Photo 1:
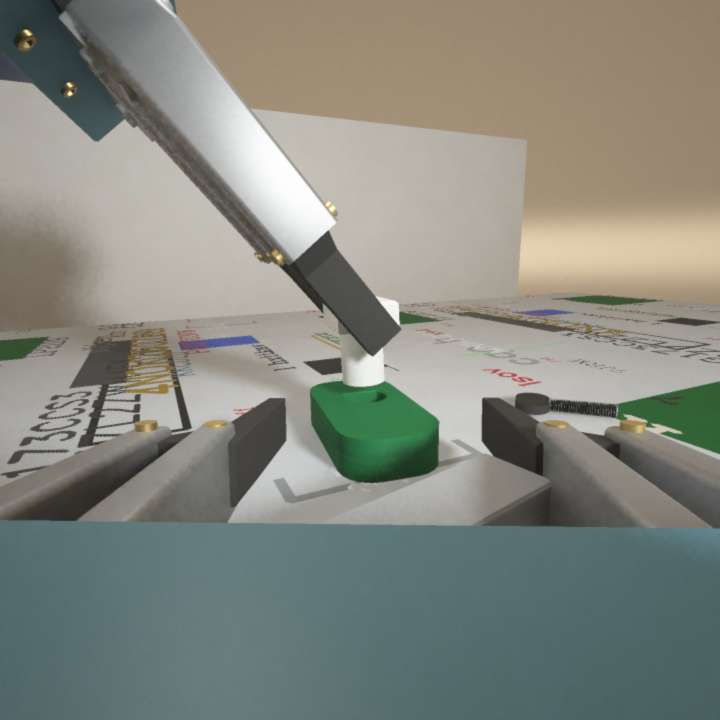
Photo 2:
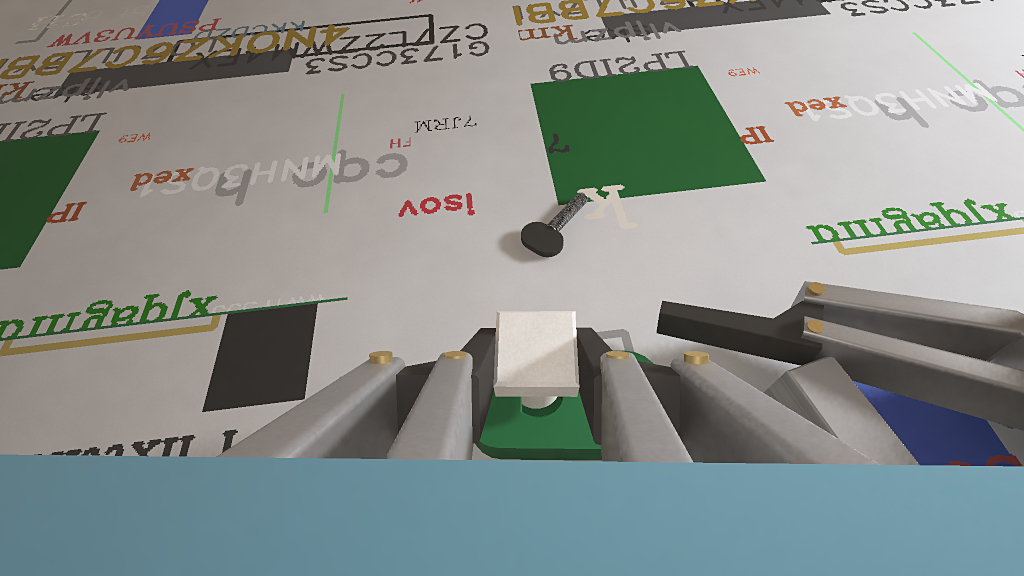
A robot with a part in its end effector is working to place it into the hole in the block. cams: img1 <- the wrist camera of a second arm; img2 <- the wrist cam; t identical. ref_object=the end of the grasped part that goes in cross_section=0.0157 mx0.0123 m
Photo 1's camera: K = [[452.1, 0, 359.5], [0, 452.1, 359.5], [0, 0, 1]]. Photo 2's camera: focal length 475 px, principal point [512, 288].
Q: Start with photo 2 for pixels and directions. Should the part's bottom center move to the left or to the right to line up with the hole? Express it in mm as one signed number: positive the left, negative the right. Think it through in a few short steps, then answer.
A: Bottom at [535, 384], hole at [537, 391]
Gap along the axis ≈ 5.9 mm
Pushed straight in, it lands at [536, 391]
Its miss has a component of 1.1 px to the left
Scale that way ≈ 3.03 px/mm
Offset = 1.1 / 3.03 = 0.4 mm
=> -0.4

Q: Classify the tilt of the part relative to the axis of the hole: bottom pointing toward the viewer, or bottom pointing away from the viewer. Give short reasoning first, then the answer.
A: If it were straight, the part would be seen about 22° from end-on
It's seen about 20° from end-on
Its rear end leans 22 - 20 = 2° toward the viewer, so its bottom points away from the viewer
=> away

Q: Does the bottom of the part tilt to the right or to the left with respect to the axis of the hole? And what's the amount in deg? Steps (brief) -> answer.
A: Bottom at [535, 384]
20 mm back along its center line: [535, 360]
If it were straight, that would be at [535, 357]
The difference has a component of 0.2 px to the right
At about 3.52 px/mm, that's 0.2 / 3.52 = 0.1 mm
Its rear end leans asin(0.1 / 20) = 0° that way
=> 0 degrees
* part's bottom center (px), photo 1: [363, 380]
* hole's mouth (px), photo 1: [364, 395]
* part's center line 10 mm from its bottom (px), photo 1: [362, 354]
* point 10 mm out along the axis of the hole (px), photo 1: [363, 369]
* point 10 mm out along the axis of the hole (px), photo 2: [537, 379]
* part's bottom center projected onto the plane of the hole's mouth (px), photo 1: [363, 395]
